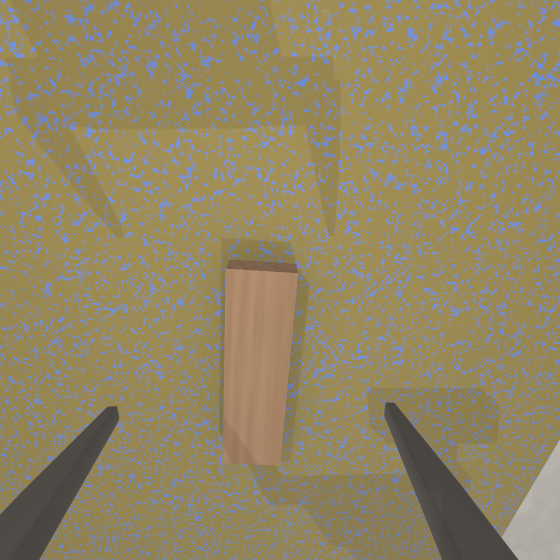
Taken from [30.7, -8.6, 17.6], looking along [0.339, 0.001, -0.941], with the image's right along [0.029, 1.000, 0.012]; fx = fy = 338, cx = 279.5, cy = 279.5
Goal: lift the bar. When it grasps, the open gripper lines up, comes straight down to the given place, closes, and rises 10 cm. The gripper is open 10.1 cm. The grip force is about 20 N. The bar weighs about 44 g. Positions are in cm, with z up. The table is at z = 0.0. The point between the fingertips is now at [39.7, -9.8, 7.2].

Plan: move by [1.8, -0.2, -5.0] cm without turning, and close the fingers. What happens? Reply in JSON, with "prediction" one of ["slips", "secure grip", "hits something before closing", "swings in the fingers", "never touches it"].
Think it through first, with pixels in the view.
Open fingertips: [161, 374] and [349, 371]
Their height above the table: 2.2 cm
Way in: clear.
Between the pads: nothing. They close 0.6 cm short of it.
Answer: {"prediction": "never touches it"}
